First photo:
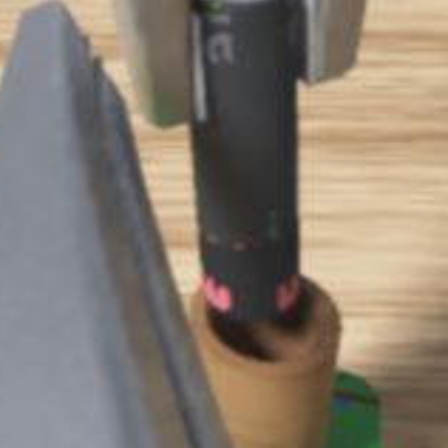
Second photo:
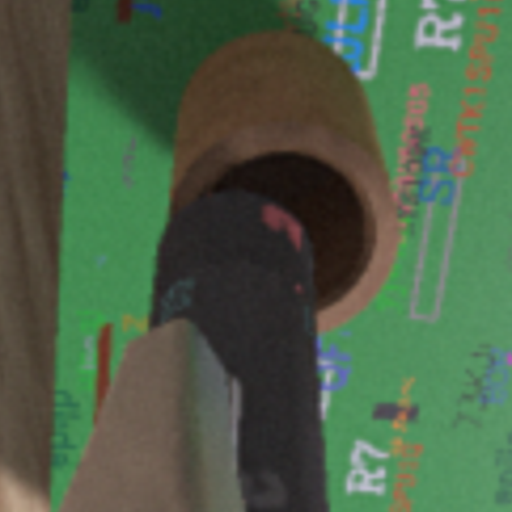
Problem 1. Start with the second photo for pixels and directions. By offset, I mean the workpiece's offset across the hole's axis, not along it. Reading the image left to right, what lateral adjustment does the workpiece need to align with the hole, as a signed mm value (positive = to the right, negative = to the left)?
+4.5 mm

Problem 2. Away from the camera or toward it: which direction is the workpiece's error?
Away from the camera.

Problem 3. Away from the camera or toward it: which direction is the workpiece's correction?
Toward the camera.

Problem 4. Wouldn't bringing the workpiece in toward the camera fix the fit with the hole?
Yes

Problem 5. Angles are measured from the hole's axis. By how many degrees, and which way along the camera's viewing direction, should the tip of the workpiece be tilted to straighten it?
6° away from the camera

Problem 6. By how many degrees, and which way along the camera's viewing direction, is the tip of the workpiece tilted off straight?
6° toward the camera
